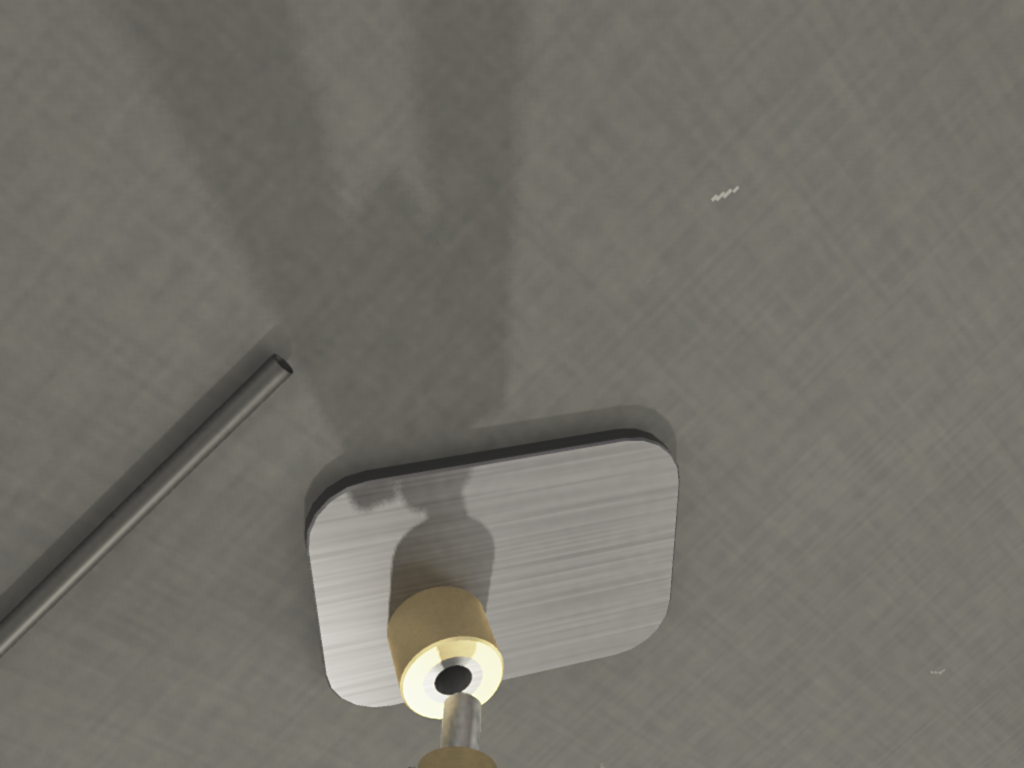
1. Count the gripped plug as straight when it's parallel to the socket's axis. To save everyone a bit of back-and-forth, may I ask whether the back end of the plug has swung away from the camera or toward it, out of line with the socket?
Away

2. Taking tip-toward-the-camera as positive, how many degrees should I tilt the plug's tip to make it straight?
-5 degrees

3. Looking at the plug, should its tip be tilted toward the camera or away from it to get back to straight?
away

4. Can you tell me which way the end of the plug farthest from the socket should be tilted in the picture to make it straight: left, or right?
Right

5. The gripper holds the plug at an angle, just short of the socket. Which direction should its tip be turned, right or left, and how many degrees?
Left, 18 degrees

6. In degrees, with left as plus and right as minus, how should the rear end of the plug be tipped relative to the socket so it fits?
-18°
